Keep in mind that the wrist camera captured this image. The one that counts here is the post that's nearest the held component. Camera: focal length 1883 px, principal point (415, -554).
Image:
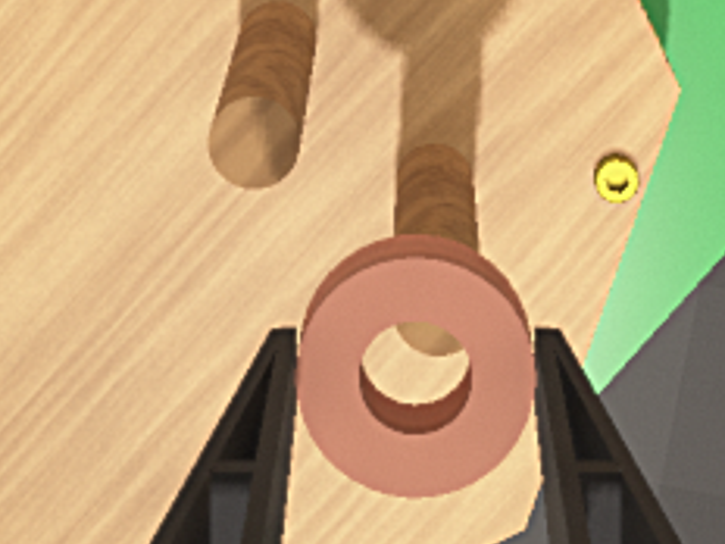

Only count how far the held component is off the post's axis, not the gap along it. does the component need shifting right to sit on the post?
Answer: yes

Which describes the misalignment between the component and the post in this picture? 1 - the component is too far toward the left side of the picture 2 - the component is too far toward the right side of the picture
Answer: 1

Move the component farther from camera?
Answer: Yes

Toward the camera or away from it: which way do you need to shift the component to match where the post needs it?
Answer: Away
